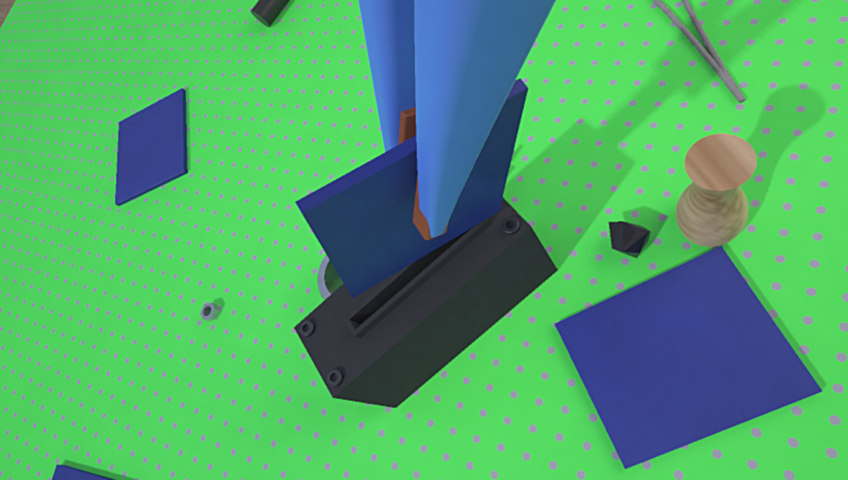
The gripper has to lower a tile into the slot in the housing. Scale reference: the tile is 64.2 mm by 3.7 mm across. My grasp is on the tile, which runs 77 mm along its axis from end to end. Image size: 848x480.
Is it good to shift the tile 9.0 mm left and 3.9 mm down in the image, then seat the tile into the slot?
No. Swing the tile's rear end 20.8° left, pivoting on its leading end. Roll it 4.2° counterclockwise, as seen from its rear end. Then make that move, and push it straight in.
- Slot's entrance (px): (414, 270)
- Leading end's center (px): (425, 249)
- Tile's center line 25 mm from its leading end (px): (423, 224)
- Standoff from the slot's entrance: 10.0 mm
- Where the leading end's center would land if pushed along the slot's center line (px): (435, 258)
